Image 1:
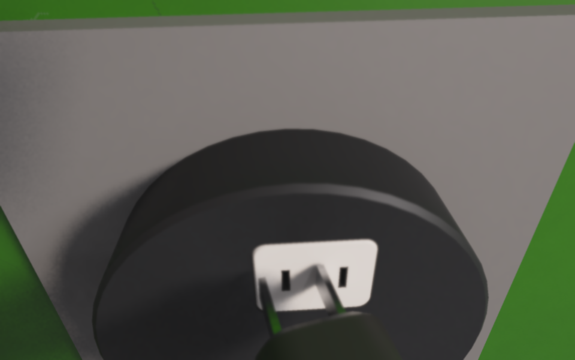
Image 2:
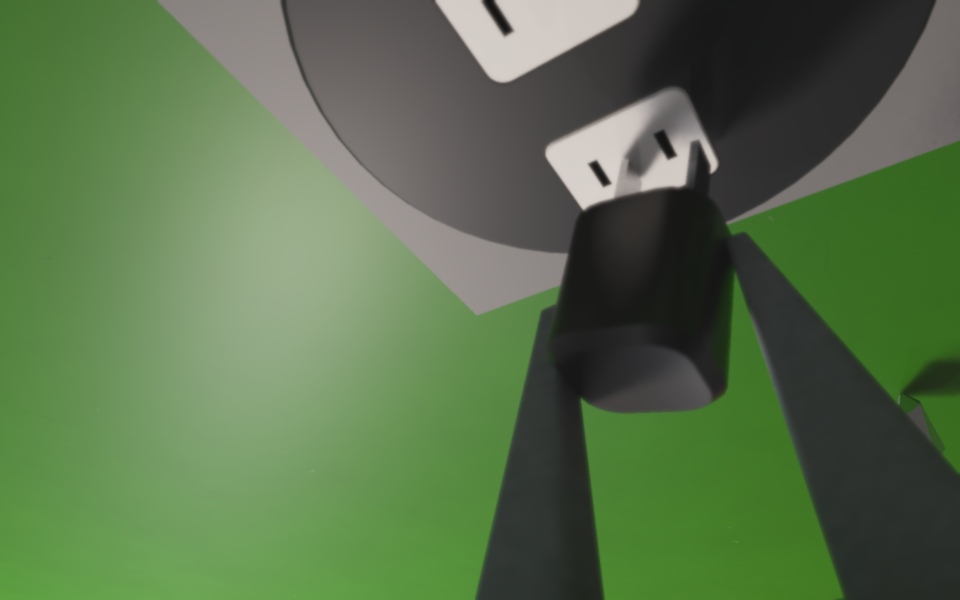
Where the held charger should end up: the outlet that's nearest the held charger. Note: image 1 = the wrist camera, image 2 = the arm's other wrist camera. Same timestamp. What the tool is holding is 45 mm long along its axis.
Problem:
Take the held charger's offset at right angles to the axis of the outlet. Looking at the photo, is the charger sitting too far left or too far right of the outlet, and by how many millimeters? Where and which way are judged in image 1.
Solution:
Too far left, 5.1 mm

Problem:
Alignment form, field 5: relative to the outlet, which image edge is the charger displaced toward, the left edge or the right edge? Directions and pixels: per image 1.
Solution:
Left edge

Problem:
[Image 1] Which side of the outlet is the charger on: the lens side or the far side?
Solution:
the lens side

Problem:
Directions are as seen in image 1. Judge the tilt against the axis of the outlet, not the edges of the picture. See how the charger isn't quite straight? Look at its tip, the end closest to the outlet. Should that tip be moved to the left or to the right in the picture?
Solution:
Right

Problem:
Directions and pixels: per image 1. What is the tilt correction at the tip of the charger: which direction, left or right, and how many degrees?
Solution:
Right, 12.1°

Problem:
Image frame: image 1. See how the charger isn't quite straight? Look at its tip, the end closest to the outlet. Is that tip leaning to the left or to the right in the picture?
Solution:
Left

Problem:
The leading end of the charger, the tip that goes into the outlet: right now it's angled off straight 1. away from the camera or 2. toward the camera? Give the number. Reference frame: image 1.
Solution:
2
